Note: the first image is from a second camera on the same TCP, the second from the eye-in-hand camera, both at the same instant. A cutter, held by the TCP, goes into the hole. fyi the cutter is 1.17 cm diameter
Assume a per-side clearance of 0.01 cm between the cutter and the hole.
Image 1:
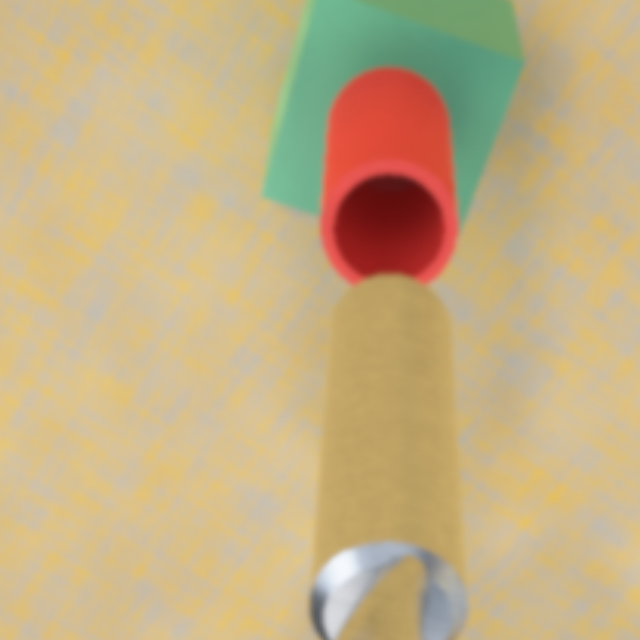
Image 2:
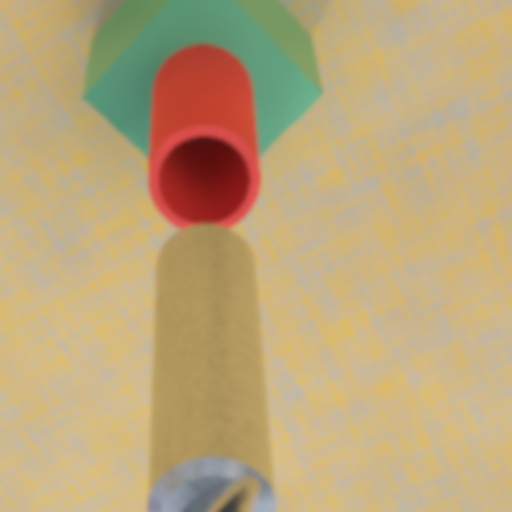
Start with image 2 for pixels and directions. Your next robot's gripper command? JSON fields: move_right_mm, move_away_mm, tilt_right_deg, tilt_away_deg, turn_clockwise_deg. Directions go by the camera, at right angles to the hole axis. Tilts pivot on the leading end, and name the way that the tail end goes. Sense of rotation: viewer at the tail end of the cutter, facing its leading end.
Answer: {"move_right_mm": 0.0, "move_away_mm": 0.0, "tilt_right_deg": 0, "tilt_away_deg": 0, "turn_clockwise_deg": 0}
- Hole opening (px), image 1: [389, 230]
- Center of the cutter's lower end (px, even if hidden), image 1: [390, 329]
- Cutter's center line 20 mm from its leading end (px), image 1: [389, 440]
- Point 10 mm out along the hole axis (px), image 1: [389, 272]
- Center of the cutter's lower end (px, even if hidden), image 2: [205, 265]
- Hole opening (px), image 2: [204, 181]
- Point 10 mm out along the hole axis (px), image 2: [205, 217]
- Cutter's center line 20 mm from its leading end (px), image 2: [208, 363]
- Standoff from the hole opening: 21.8 mm
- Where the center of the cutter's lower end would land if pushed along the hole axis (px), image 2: [204, 180]
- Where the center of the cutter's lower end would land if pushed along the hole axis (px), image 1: [389, 230]
